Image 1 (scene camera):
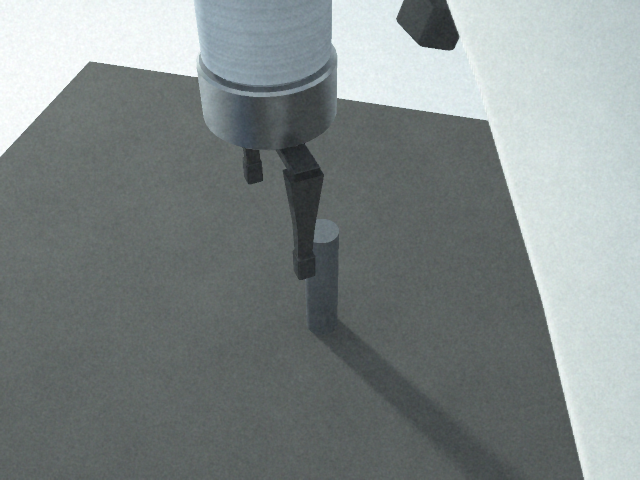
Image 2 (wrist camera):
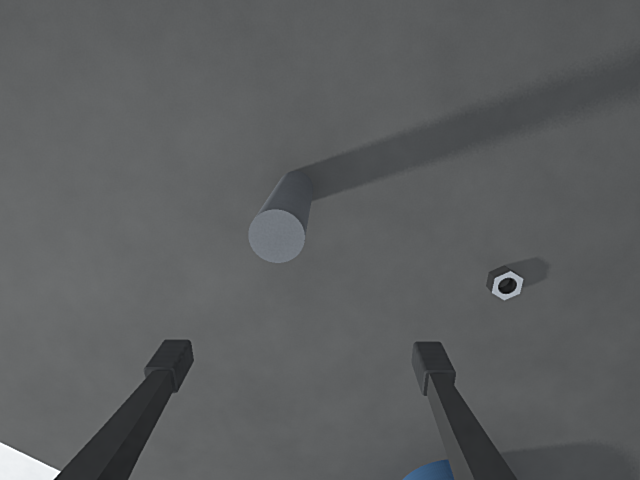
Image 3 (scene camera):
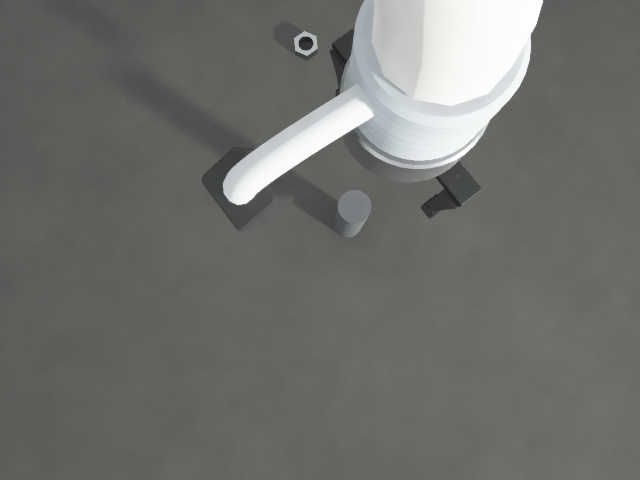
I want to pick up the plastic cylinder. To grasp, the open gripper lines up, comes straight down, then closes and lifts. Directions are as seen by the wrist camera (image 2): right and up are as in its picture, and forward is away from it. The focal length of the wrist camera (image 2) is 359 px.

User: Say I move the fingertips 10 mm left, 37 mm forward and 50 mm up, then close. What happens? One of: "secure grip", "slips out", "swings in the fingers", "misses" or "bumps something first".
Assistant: secure grip

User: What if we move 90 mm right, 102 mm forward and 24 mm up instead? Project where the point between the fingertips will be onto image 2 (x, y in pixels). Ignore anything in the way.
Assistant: (449, 265)

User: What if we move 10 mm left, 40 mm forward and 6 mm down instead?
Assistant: (284, 338)

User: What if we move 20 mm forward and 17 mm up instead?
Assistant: (304, 296)

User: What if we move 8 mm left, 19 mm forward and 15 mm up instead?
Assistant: (284, 300)

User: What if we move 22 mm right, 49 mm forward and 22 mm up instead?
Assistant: (350, 276)

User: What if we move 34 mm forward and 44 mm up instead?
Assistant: (305, 232)

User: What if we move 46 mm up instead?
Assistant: (302, 223)

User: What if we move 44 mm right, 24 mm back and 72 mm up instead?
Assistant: (445, 133)
